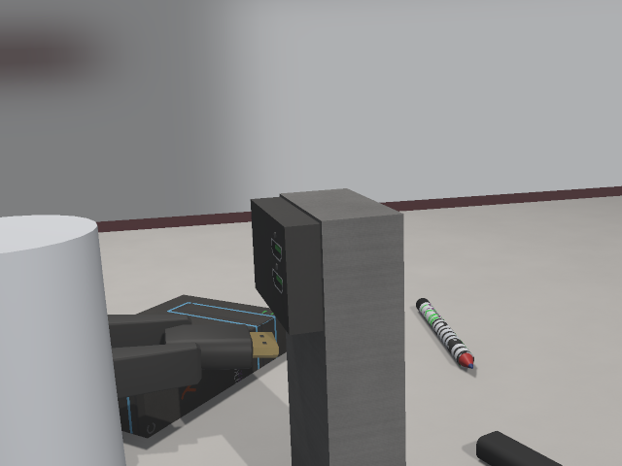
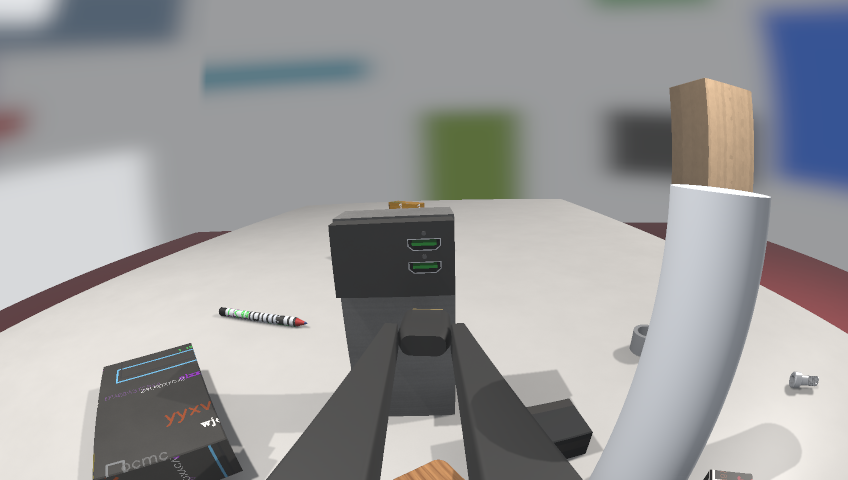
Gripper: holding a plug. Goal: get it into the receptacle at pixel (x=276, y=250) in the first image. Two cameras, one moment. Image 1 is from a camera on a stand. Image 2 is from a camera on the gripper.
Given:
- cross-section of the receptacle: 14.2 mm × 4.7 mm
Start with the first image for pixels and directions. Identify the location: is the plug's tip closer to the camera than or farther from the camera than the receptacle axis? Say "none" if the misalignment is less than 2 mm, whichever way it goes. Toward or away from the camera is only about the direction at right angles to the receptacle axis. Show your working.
The first image: tip at (275, 345), receptacle at (276, 250)
The second image: tip at (427, 313), receptacle at (424, 244)
Let g be the gap along the axis, d the offset away from the first image's camera, and s the offset downward in the first image
s ≈ 31.4 mm
In the first image it looks 3.4 mm out along the axis: 0.98 g + 0.2 d - 0.01 s = 3.4
In the second image it looks 1.5 mm across the axis (right is positive): -0.94 d + 0.33 s = 1.5
Solving: g = 1.9 mm, d = 9.4 mm
Final answer: Farther
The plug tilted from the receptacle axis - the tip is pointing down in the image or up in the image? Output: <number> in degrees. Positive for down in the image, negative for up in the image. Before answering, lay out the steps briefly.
Tip at (275, 345)
20 mm back along its center line: (215, 346)
If it were straight, that would be at (216, 353)
The difference has a component of 6.9 px up in the image
At about 3.05 px/mm, that's 6.9 / 3.05 = 2.3 mm
Its tail end leans asin(2.3 / 20) = 7° that way, so its tip points down in the image
Final answer: 7
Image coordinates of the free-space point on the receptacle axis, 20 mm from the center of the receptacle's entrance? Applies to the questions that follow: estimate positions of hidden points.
(215, 256)
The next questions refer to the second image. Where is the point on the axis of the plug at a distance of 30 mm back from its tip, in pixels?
(424, 339)
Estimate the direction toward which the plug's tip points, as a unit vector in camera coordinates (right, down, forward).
[0.06, -0.13, 0.99]
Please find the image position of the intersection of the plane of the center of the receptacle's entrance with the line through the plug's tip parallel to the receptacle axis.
(427, 311)
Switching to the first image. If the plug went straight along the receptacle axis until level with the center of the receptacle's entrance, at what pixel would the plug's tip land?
(281, 344)
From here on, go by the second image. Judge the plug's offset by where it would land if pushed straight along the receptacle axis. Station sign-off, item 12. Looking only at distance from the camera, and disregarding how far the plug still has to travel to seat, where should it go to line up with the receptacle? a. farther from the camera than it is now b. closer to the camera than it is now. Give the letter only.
b
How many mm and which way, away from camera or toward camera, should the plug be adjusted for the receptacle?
32.8 mm toward the camera.
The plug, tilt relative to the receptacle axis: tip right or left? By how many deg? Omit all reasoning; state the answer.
Right, 3°
